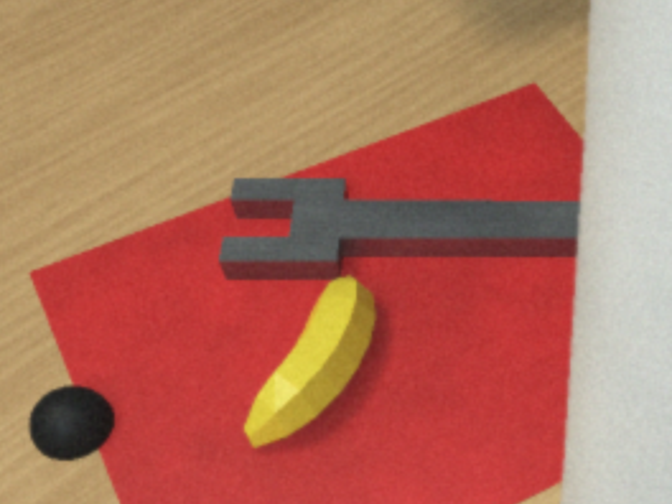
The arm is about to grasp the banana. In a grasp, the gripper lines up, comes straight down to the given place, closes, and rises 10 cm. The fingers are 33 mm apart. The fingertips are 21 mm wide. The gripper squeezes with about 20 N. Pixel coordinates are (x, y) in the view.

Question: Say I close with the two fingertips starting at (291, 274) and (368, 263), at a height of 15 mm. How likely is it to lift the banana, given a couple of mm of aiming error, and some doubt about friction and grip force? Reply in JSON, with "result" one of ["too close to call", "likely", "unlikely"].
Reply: {"result": "unlikely"}
